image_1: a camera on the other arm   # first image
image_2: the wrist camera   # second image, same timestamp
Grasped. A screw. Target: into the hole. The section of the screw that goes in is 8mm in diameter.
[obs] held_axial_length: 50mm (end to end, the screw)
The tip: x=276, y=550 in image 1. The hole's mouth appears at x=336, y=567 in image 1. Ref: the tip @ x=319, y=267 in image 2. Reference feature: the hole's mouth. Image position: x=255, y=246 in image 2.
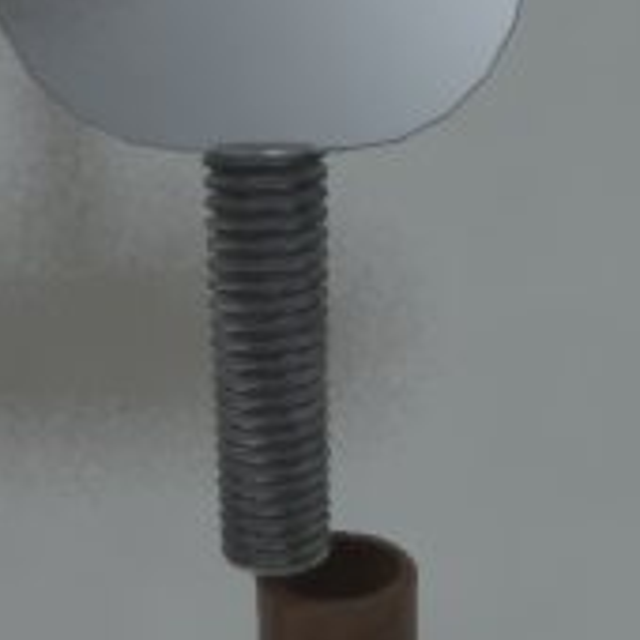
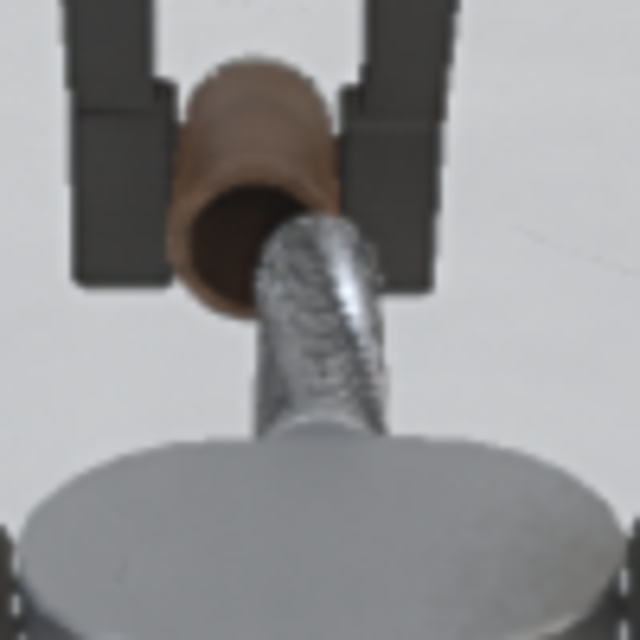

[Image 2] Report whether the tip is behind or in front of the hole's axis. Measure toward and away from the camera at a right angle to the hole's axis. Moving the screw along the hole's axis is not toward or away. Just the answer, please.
behind
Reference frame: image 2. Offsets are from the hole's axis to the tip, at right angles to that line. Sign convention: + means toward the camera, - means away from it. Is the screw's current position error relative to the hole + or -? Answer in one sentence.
The error is -.
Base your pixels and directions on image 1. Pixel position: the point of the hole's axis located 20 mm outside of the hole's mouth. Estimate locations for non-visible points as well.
x=330, y=296
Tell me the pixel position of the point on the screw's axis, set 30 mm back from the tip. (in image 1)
x=263, y=118
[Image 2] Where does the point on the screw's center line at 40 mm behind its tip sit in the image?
x=322, y=584
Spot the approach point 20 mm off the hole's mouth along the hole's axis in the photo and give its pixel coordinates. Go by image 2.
x=253, y=379
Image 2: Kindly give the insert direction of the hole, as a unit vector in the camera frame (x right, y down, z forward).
[-0.05, -0.42, 0.91]
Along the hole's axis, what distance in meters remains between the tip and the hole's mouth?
0.0009 m
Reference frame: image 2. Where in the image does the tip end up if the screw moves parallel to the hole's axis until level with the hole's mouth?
x=319, y=261
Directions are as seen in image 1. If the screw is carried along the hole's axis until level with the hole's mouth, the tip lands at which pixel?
x=276, y=561
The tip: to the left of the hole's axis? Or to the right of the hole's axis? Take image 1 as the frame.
left
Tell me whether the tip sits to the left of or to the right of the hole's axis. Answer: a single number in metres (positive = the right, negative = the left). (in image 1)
-0.0043
